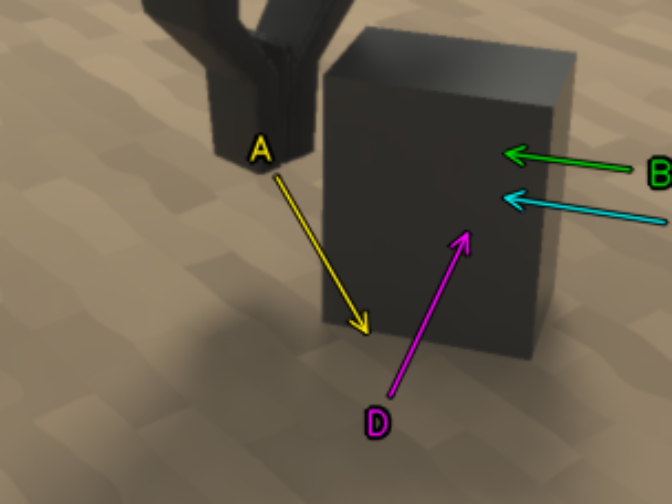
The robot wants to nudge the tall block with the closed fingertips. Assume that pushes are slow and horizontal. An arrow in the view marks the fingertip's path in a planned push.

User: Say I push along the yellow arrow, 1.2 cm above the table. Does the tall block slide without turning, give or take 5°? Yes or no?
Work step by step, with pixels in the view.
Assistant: The push goes from [276, 176] to [366, 331].
In the view, it goes mostly down.
The center of mass is at [447, 190]. Projected to the push's height, it's at [443, 263].
The push's line passes left of the center of mass.
Pushing down, left of the center of mass, turns it counterclockwise.
Answer: No
